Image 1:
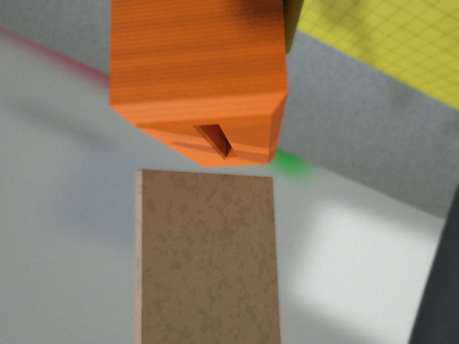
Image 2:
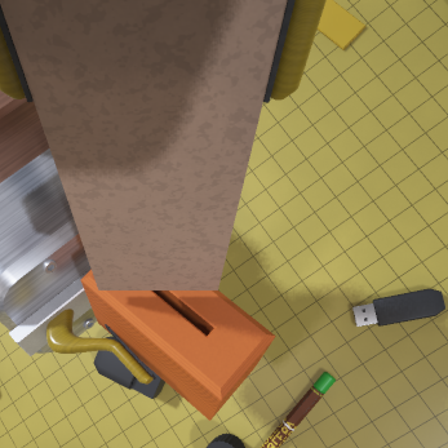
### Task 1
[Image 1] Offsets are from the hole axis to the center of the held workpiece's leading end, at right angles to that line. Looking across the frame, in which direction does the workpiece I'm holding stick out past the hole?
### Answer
To the left.

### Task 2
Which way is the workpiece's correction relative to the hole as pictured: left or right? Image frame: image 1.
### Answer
Right

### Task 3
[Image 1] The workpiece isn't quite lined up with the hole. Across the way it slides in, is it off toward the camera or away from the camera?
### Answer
toward

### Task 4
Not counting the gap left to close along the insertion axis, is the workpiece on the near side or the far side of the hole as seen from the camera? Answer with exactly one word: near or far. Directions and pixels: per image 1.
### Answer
near

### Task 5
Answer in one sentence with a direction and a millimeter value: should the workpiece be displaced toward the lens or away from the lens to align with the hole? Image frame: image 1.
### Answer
It should be displaced 1 mm away from the lens.
